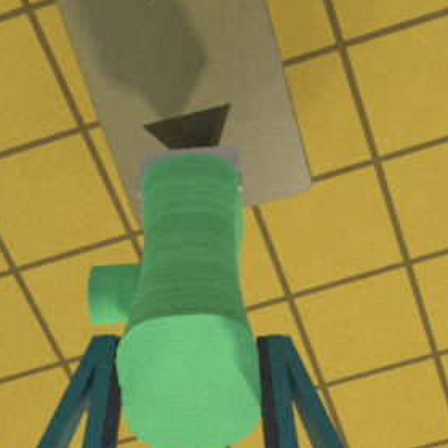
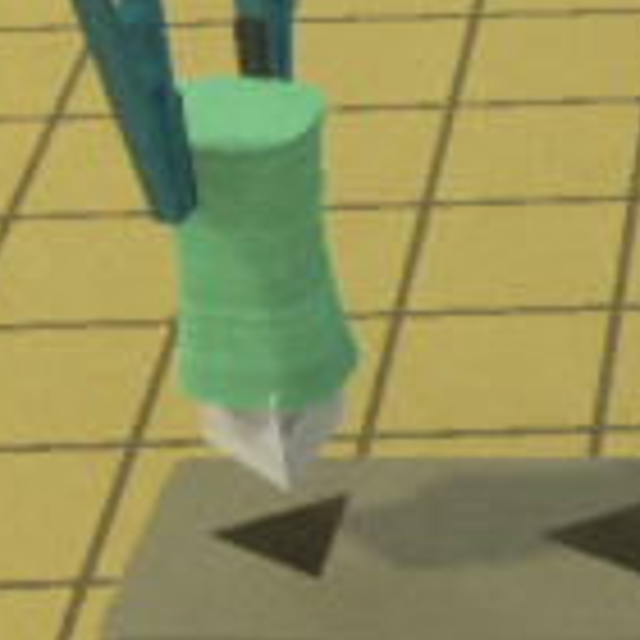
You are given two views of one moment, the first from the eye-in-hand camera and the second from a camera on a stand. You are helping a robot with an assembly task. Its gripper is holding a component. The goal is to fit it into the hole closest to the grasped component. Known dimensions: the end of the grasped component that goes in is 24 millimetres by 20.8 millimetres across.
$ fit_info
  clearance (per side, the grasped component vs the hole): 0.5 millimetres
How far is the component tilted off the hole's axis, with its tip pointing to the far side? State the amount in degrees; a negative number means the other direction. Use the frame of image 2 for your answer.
0
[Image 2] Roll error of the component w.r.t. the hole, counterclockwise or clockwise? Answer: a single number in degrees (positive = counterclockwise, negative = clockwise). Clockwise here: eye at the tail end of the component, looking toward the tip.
-11
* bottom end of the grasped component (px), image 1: (192, 171)
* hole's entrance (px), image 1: (193, 137)
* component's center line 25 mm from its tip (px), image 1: (192, 233)
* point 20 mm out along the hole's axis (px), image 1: (192, 177)
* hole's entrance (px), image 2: (292, 534)
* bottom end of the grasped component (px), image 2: (280, 449)
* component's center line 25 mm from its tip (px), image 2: (261, 323)
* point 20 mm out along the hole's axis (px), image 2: (278, 436)
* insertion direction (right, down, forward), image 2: [0.01, 0.89, 0.46]
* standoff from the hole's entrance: 17 mm
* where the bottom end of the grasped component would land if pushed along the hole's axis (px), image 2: (292, 534)
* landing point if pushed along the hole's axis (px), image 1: (193, 137)
